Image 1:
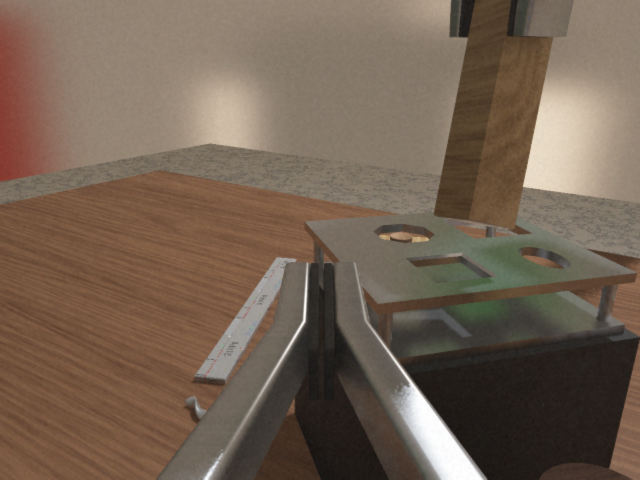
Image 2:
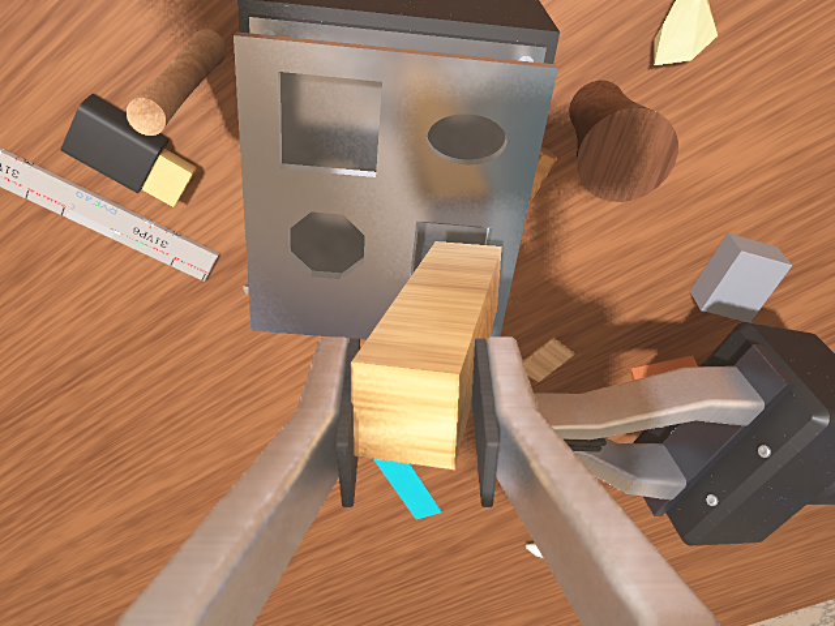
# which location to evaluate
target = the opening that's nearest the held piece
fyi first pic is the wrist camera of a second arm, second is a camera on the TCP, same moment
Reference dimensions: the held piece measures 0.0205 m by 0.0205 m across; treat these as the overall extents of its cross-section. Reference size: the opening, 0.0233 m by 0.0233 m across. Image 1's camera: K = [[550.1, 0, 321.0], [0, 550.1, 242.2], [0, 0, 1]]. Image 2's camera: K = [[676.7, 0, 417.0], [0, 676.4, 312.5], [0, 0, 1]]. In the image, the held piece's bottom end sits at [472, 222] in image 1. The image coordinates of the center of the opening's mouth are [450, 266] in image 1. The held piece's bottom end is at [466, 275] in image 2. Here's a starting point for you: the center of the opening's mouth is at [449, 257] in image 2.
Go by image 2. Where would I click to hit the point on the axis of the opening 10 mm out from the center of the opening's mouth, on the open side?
[450, 273]
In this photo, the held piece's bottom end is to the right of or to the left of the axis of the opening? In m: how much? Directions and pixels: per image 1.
right, 0.0064 m
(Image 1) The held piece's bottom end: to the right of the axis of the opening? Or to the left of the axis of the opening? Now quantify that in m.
right, 0.0064 m
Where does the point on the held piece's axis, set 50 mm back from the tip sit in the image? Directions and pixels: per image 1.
[500, 85]
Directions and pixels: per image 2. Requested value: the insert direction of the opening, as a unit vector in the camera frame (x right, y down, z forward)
[0.00, -0.59, 0.81]
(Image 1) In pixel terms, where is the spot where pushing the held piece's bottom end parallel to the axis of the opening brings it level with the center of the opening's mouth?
[467, 269]
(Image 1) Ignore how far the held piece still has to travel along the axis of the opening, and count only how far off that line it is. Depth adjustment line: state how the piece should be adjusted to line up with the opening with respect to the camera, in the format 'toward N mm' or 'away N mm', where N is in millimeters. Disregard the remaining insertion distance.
away 0.8 mm
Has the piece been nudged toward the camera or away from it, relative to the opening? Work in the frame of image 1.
Toward it
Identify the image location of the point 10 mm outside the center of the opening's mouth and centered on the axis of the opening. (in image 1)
[452, 241]
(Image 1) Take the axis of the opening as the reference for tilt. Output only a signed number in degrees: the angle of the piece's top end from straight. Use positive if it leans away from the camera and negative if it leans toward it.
18.6
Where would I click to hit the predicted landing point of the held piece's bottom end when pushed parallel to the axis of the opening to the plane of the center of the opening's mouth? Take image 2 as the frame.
[463, 245]
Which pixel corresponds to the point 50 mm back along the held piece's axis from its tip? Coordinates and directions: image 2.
[439, 335]
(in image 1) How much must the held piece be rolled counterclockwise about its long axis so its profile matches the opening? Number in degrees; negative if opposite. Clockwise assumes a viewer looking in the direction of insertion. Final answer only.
-5.6
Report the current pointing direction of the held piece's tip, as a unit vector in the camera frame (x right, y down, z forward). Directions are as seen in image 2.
[0.20, -0.35, 0.92]
